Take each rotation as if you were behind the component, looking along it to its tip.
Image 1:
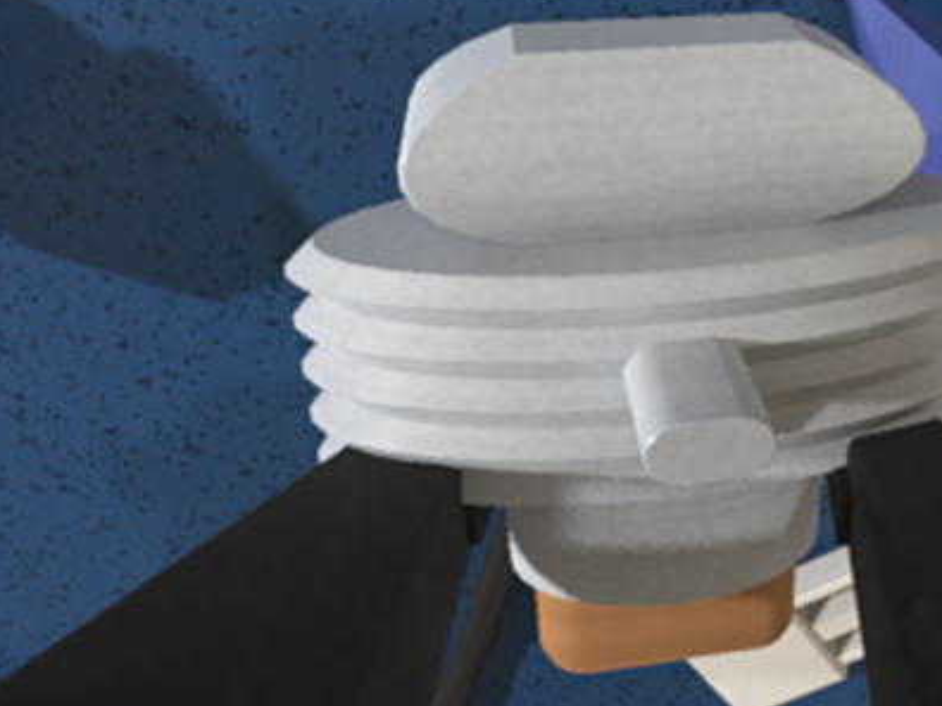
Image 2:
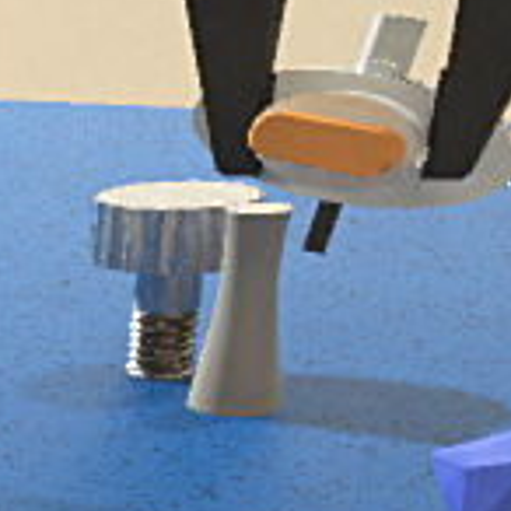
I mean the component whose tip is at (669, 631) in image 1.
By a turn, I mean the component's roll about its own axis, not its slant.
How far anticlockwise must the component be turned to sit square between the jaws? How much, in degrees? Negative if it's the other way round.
-10.8

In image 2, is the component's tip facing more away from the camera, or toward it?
Toward
